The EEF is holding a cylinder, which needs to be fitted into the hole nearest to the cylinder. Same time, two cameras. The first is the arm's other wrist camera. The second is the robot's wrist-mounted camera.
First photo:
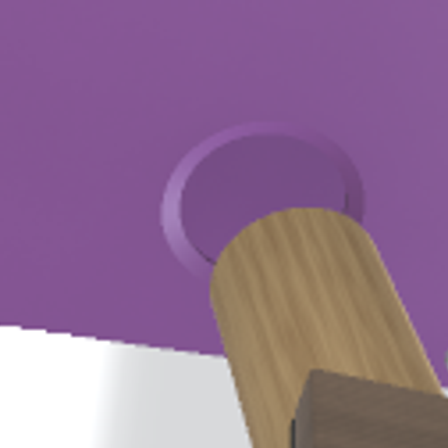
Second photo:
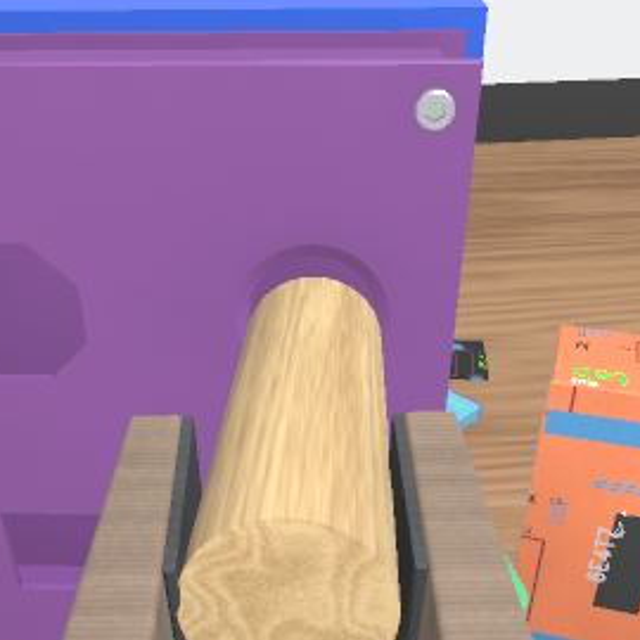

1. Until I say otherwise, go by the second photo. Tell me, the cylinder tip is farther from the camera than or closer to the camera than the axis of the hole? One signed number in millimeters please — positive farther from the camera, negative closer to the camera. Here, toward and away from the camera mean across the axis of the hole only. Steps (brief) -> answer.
The second photo: tip at [313, 341], hole at [311, 317]
The first photo: tip at [295, 280], hole at [264, 211]
Let g be the gap along the axis, d the offset away from the second photo's camera, and s the offset to the right in the second photo
s ≈ 0.4 mm
In the second photo it looks 3.1 mm out along the axis: 0.45 g + 0.89 d = 3.1
In the first photo it looks 7.5 mm out along the axis: 0.55 g - 0.36 d + 0.75 s = 7.5
Solving: g = 11.5 mm, d = -2.4 mm
So: -2.4
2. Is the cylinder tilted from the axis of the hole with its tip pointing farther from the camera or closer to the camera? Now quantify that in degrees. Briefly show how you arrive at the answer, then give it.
If it were straight, the cylinder would be seen about 28° from end-on
It's seen about 23° from end-on
Its tail end leans 28 - 23 = 5° closer to the camera, so its tip points farther from the camera
So: 5° farther
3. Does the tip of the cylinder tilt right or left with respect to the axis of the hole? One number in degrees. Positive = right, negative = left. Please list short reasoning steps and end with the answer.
Tip at [313, 341]
50 mm back along its center line: [290, 574]
If it were straight, that would be at [301, 619]
The difference has a component of 12.8 px left
At about 11.82 px/mm, that's 12.8 / 11.82 = 1.1 mm
Its tail end leans asin(1.1 / 50) = 1° that way, so its tip points right
So: 1
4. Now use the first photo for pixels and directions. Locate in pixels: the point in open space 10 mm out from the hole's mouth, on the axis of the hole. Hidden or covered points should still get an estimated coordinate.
[273, 264]
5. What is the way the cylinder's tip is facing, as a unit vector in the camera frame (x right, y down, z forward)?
[-0.22, -0.56, 0.80]
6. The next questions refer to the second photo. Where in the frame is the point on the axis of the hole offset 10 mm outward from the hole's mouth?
[310, 351]
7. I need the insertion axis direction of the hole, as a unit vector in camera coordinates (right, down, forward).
[0.05, -0.58, 0.81]
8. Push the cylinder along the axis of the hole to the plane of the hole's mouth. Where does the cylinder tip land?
[315, 302]
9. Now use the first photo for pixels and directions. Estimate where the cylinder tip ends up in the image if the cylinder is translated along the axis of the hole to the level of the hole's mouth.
[283, 218]
